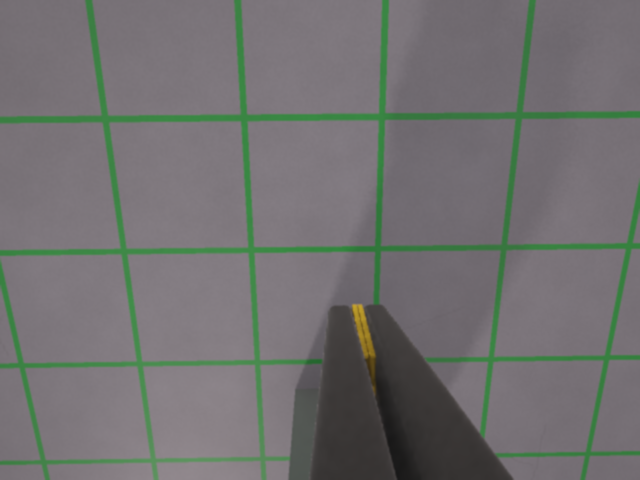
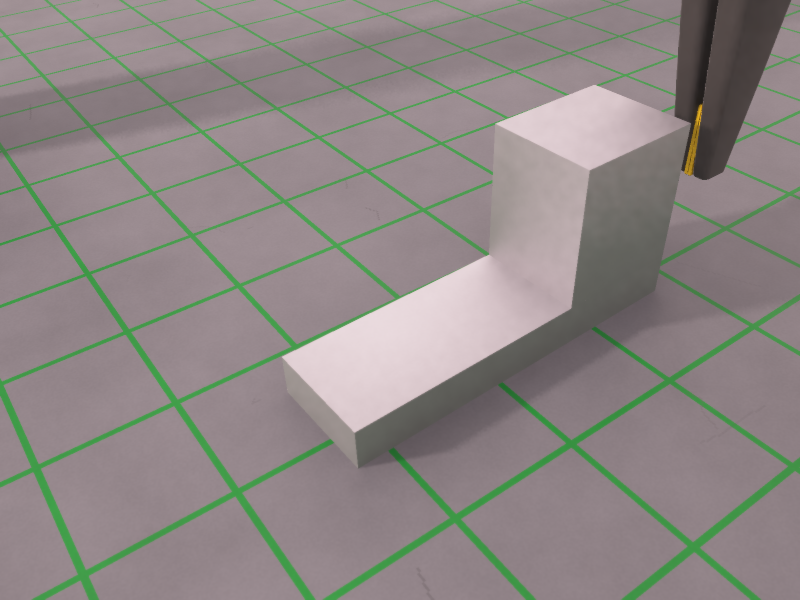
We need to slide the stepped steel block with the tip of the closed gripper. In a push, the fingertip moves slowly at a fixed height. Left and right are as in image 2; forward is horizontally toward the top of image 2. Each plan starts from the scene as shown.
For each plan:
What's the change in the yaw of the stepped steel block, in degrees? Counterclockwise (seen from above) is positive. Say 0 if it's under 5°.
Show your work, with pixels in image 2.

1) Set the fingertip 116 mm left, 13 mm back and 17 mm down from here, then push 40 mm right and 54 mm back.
Center of mass: [537, 252]
Path: [375, 236] to [502, 329]
Looking along the push, its line passes 22 mm right of the center of mass.
Pushing on the right turns it counterclockwise.
Answer: 36

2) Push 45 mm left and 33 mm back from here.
Center of mass: [537, 252]
Path: [696, 170] to [590, 222]
The line of the push goes through the center of mass.
That leaves almost no lever to turn it.
Answer: 0

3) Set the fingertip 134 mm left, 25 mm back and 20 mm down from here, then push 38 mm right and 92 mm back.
Center of mass: [537, 252]
Path: [325, 264] to [442, 469]
Looking along the push, its line passes 57 mm right of the center of mass.
Pushing on the right turns it counterclockwise.
Answer: 40

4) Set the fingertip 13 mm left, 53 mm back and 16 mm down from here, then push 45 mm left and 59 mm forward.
Center of mass: [537, 252]
Path: [696, 295] to [531, 202]
Looking along the push, its line passes 37 mm right of the center of mass.
Pushing on the right turns it counterclockwise.
Answer: 54

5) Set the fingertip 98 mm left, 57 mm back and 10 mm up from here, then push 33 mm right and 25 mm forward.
Center of mass: [537, 252]
Path: [427, 243] to [529, 196]
Looking along the push, its line passes 13 mm left of the center of mass.
Pushing on the left turns it clockwise.
Answer: -8
